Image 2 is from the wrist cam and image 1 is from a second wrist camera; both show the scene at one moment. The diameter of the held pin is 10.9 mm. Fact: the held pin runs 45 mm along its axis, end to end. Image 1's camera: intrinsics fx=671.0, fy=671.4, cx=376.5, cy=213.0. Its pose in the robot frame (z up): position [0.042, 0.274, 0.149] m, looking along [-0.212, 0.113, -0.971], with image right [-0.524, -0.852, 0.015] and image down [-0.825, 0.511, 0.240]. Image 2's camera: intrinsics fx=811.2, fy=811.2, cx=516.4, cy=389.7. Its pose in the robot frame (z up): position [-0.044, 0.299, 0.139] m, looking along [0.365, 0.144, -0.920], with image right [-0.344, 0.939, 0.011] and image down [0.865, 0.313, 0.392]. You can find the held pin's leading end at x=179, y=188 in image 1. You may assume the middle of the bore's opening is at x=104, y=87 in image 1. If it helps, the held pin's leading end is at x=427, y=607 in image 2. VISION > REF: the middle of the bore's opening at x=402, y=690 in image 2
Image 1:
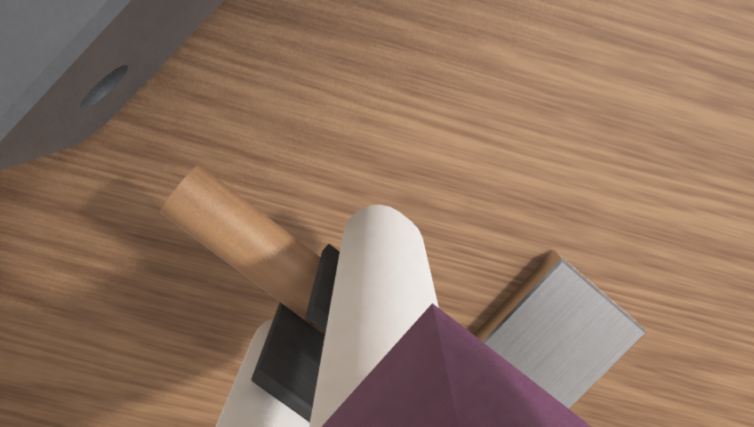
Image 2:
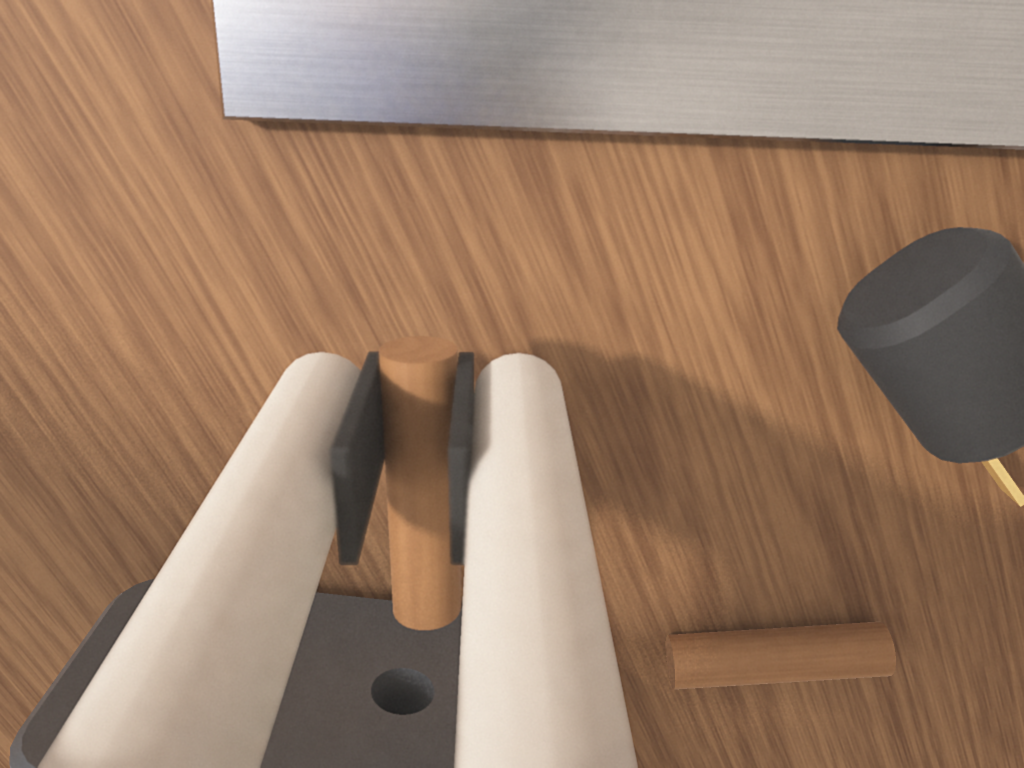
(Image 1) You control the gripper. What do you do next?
Swing the held pin's rear end 6.7 degrees down in the image and 2.6 degrees away from the camera, pivoting on its leading end. Move the held pin 3.7 mm up in the image and 3.0 mm away from the camera. Then slide it straight in.
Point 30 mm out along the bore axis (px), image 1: x=228, y=206
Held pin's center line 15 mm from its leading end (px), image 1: x=247, y=239
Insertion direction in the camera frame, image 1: [-0.69, -0.70, -0.18]
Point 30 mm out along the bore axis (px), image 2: x=419, y=548
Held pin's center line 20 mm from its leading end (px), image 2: x=423, y=500
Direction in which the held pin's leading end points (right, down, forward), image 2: [-0.02, 0.92, 0.40]
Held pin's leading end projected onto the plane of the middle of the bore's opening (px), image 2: x=414, y=709
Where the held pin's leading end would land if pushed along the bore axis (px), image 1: x=85, y=98

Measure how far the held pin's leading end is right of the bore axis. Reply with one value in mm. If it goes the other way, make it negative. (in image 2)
2.4

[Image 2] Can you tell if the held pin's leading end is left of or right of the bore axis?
Right
